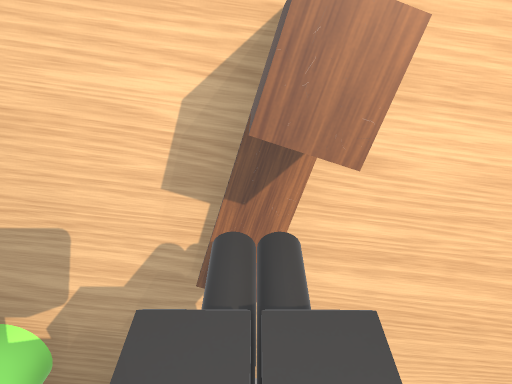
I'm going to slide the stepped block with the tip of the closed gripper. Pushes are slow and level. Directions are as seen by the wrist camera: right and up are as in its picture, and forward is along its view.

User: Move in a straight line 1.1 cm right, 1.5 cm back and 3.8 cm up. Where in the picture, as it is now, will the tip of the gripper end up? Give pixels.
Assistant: (295, 129)

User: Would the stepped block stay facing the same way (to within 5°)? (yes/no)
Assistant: yes
